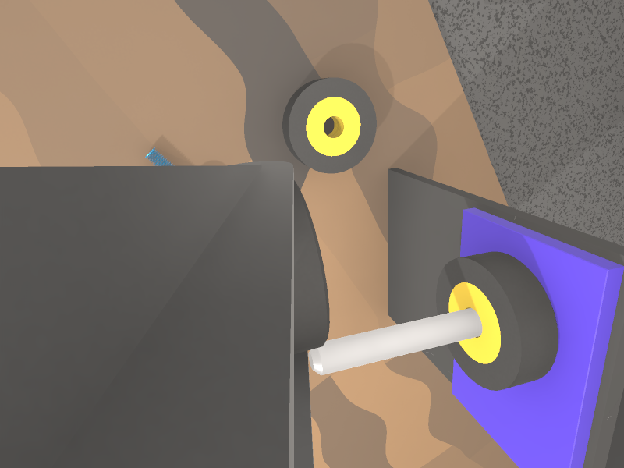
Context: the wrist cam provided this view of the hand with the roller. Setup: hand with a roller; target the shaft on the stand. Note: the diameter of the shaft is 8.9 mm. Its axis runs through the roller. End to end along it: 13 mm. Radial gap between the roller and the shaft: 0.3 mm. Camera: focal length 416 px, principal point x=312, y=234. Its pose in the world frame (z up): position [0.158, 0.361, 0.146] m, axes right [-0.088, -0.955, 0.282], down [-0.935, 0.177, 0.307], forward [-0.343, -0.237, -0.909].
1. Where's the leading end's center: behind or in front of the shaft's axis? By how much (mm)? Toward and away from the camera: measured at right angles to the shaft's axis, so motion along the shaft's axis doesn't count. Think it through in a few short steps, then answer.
Leading end at x=301, y=258, shaft at x=310, y=360
Gap along the axis ≈ 2.1 mm
Pushed straight on, it lands at x=310, y=257
Its miss has a component of 19.8 px toward the viewer
Scale that way ≈ 0.81 px/mm
Offset = 19.8 / 0.81 = 24.4 mm
Answer: in front, 24.4 mm
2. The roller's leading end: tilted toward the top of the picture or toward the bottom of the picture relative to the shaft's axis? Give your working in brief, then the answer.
Leading end at x=301, y=258
10 mm back along its center line: x=260, y=267
If it were straight, that would be at x=260, y=266
The difference has a component of 1.8 px toward the bottom of the picture
At about 4.3 px/mm, that's 1.8 / 4.3 = 0.4 mm
Its back end leans asin(0.4 / 10) = 2° that way, so its leading end points toward the top of the picture
Answer: up
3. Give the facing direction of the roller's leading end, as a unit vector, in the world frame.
[0.02, -1.00, 0.00]
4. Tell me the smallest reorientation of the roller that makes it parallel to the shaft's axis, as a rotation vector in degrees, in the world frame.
[0, 0, -3]
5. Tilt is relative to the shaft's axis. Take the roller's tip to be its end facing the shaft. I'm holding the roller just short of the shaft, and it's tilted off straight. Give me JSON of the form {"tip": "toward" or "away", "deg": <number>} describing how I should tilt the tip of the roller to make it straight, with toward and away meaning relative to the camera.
{"tip": "away", "deg": 2}
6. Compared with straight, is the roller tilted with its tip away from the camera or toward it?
It's tilted with its tip toward the camera.
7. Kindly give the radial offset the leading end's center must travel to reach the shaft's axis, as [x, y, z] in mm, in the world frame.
[-34.8, 0.9, -7.6]
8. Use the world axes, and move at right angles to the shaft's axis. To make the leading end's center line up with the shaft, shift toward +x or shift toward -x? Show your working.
Move toward the bottom of the picture ≈ 25.8 mm, along [-0.85, 0.02, 0.52]
Move away from the viewer ≈ 24.6 mm, along [-0.52, 0.01, -0.86]
x: 25.8 × -0.85 + 24.6 × -0.52 = -34.7 mm
Answer: -x
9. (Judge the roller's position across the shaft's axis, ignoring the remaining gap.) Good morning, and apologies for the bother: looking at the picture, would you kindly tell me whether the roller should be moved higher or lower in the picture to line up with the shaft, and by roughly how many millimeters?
Lower, by 25.8 mm
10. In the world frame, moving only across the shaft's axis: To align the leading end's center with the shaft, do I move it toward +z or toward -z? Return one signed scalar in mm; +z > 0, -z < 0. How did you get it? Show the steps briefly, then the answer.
Move toward the bottom of the picture ≈ 25.8 mm, along [-0.85, 0.02, 0.52]
Move away from the viewer ≈ 24.6 mm, along [-0.52, 0.01, -0.86]
z: 25.8 × 0.52 + 24.6 × -0.86 = -7.7 mm
Answer: -7.7
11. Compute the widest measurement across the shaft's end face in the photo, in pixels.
18 px
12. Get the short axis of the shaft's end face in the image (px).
3 px
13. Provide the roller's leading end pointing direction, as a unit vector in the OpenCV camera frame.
[0.95, -0.20, 0.23]
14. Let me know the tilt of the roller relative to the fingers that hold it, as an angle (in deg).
72°
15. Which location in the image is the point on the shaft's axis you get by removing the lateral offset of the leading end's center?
x=303, y=362
